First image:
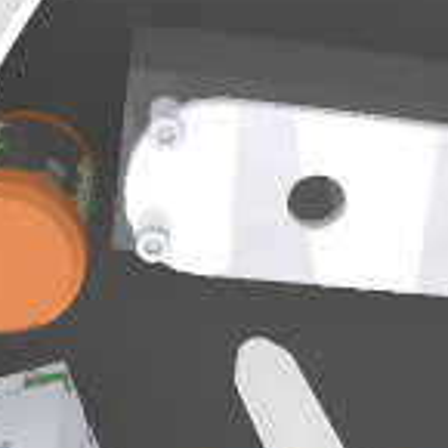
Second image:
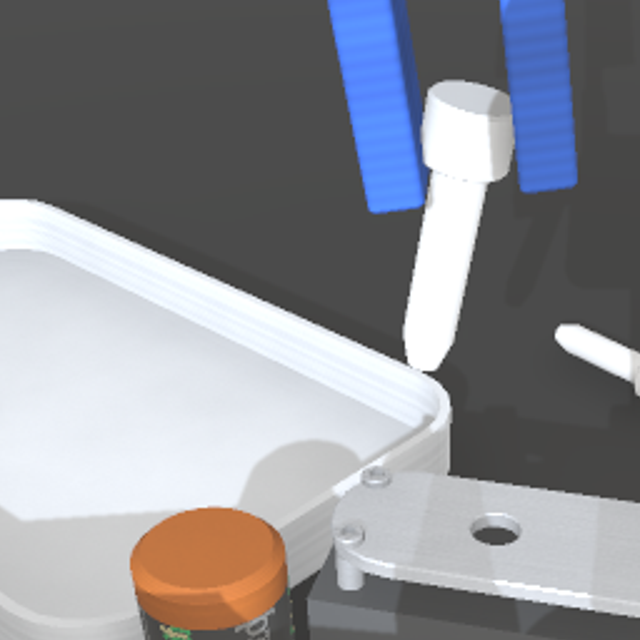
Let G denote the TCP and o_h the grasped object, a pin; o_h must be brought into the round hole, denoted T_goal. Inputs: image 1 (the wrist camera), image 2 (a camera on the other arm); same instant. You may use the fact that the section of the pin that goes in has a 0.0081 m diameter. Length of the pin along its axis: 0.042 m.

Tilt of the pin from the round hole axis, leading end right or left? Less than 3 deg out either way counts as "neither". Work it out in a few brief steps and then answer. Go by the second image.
Leading end at (423, 362)
30 mm back along its center line: (459, 181)
If it were straight, that would be at (423, 176)
The difference has a component of 35.2 px right
At about 6.94 px/mm, that's 35.2 / 6.94 = 5.1 mm
Its rear end leans asin(5.1 / 30) = 10° that way, so its leading end points left
So: left
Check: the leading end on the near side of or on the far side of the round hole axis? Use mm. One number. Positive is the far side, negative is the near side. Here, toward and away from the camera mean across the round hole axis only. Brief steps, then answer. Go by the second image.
The second image: leading end at (423, 362), round hole at (495, 528)
The first image: leading end at (256, 354), round hole at (317, 202)
Let g be the gap along the axis, d the offset away from the second image's camera, and s the offset to the right in the second image
s ≈ -13.5 mm
In the second image it looks 26.1 mm out along the axis: 0.8 g + 0.6 d + 0.02 s = 26.1
In the first image it looks 16.1 mm out along the axis: 0.42 g - 0.87 d + 0.26 s = 16.1
Solving: g = 36.6 mm, d = -4.9 mm
So: -4.9
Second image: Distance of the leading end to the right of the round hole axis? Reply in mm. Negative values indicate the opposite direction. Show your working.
Leading end at (423, 362), round hole at (495, 528)
Gap along the axis ≈ 36.7 mm
Pushed straight in, it lands at (422, 542)
Its miss has a component of 73.2 px left
Scale that way ≈ 5.44 px/mm
Offset = 73.2 / 5.44 = 13.5 mm
So: -13.5
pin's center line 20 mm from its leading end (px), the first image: (300, 441)
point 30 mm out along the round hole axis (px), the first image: (347, 289)
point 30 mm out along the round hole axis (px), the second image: (504, 386)
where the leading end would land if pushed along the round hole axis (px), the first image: (235, 236)
